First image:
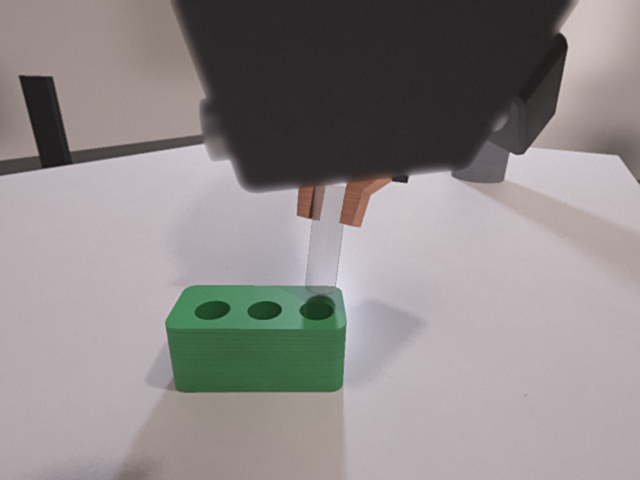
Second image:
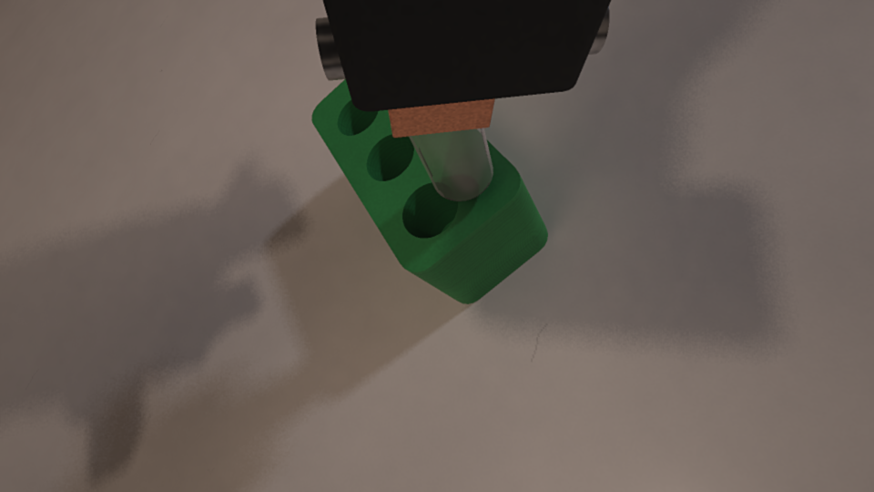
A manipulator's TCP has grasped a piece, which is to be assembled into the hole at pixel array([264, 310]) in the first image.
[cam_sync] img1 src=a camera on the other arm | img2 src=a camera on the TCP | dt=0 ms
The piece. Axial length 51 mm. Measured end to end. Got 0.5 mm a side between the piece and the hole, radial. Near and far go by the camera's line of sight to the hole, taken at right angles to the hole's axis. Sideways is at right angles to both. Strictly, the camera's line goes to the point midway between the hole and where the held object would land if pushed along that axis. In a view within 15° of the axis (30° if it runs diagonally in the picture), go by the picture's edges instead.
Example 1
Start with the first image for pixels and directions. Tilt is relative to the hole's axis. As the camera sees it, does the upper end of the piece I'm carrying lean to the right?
Yes

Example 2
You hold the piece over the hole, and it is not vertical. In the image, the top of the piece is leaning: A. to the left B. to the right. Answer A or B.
B

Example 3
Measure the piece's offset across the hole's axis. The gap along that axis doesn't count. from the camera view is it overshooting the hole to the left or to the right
to the right

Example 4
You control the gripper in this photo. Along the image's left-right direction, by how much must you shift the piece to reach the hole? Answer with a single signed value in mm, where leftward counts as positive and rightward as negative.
+26.1 mm

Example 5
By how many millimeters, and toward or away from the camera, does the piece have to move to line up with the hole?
11.0 mm toward the camera.

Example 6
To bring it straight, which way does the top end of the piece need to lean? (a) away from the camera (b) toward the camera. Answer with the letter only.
b

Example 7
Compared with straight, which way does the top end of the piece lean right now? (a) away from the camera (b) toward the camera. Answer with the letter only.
a
